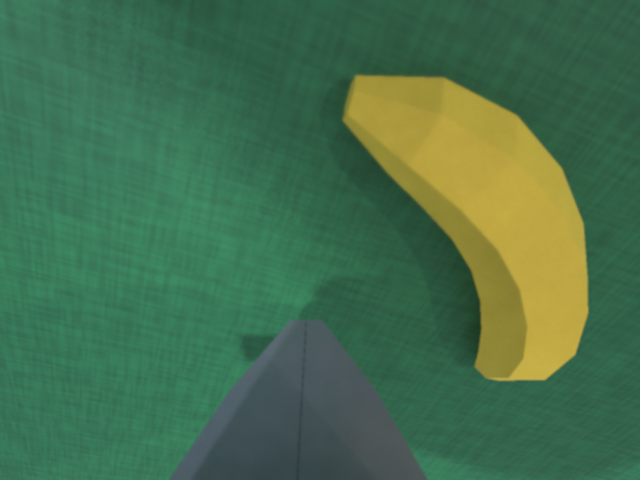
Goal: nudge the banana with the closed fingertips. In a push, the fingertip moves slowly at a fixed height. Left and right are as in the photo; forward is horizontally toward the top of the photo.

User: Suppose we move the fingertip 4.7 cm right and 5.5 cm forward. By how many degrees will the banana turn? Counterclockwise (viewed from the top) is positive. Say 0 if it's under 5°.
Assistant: -35

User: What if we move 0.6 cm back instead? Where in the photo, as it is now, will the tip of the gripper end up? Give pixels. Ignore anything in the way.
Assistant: (307, 341)

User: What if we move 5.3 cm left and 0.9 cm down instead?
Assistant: (138, 306)
